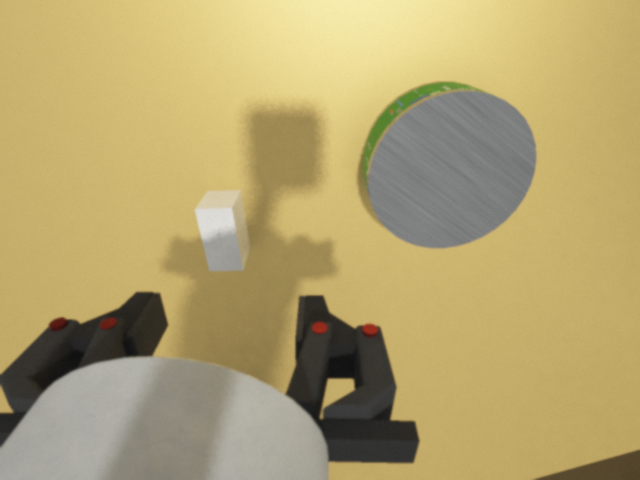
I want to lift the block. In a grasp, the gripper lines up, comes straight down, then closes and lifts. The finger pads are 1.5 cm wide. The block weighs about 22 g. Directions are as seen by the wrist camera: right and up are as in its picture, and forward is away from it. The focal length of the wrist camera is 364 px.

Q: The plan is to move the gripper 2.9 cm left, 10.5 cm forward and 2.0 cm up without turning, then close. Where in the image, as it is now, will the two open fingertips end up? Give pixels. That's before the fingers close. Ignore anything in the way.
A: [188, 246] and [262, 248]

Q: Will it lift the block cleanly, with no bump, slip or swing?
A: Yes.
